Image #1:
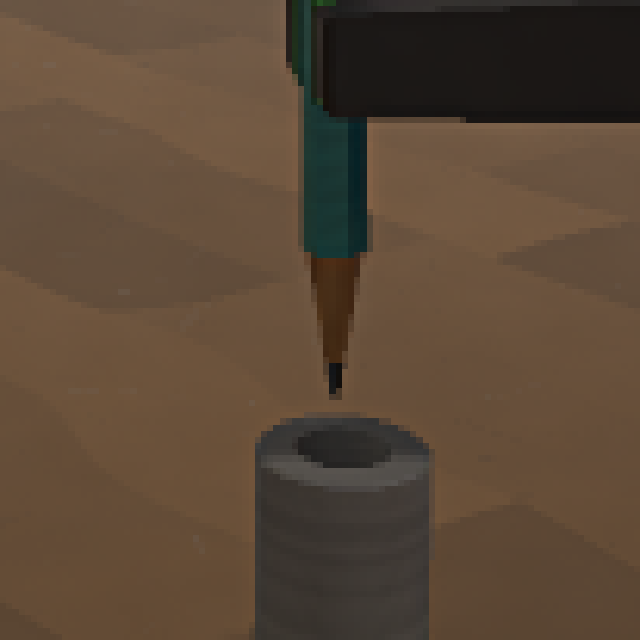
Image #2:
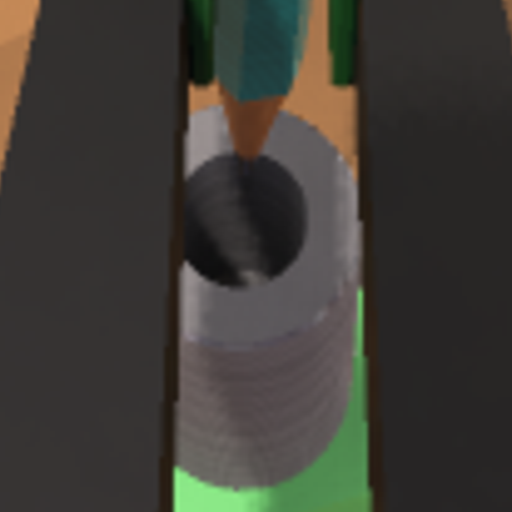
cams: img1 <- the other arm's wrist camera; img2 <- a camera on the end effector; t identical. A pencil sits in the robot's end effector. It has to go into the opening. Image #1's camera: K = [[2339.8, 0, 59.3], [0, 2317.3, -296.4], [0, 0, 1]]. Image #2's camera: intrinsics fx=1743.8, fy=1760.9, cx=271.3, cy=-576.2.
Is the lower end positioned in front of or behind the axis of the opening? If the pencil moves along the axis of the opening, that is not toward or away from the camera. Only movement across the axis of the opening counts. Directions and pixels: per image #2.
Behind

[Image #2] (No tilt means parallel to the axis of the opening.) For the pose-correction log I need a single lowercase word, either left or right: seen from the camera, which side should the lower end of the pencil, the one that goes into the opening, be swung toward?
right

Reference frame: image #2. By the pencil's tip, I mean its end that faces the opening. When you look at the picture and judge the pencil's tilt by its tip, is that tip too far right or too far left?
The tip is too far left.

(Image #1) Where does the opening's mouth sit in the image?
(343, 448)

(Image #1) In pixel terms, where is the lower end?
(334, 397)

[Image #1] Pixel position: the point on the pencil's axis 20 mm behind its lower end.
(334, 239)

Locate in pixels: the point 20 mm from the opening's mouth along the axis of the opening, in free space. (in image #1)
(345, 293)

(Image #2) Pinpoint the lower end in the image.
(245, 171)

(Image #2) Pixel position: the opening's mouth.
(240, 217)

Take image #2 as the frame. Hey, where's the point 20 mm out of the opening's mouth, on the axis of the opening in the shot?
(237, 102)

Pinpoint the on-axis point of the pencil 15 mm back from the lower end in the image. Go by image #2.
(253, 80)

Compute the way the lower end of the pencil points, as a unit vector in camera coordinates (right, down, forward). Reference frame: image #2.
[-0.05, 0.76, 0.65]

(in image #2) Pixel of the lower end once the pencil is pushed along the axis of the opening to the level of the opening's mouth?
(246, 206)

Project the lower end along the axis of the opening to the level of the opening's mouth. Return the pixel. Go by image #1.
(334, 447)

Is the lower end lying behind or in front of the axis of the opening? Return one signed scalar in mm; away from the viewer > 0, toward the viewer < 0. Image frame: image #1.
0.2
